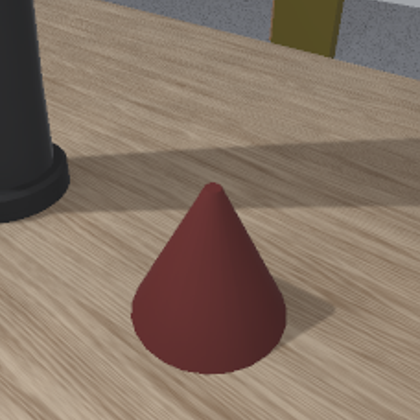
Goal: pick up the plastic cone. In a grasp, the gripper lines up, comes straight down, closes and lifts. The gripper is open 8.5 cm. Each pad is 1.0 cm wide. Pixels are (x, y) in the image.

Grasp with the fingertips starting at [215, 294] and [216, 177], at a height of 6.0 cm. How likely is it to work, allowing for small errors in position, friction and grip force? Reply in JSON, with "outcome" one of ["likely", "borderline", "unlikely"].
{"outcome": "borderline"}
